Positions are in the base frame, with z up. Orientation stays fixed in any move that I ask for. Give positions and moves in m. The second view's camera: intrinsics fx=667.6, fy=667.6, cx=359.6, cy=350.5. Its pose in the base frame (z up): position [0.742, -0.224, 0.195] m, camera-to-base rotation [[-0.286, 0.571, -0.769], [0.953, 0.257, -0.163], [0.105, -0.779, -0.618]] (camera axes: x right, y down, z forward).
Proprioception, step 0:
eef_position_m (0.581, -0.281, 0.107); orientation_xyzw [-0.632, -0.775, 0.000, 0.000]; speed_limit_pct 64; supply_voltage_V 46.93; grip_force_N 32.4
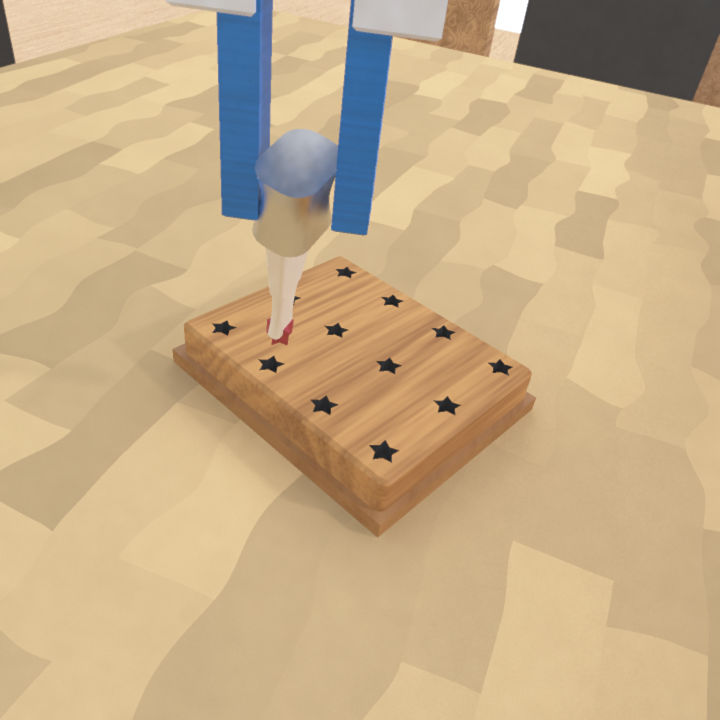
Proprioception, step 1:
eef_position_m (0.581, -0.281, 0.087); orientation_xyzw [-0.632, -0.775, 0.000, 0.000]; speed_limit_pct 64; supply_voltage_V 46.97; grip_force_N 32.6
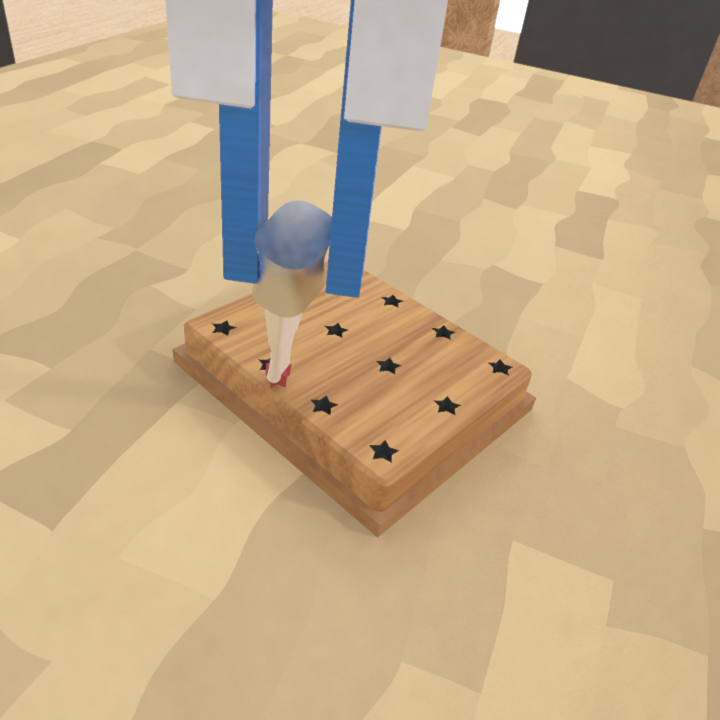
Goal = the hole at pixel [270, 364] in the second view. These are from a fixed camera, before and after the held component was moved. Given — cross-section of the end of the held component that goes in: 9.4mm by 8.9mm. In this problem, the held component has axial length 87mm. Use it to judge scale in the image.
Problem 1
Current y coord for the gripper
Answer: -0.281
